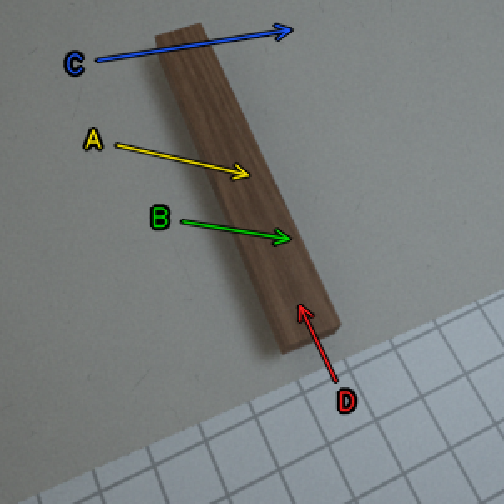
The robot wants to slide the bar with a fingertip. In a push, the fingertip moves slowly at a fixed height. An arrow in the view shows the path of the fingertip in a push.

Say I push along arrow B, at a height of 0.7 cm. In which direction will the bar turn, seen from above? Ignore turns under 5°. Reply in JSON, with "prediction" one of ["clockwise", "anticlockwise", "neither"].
{"prediction": "anticlockwise"}
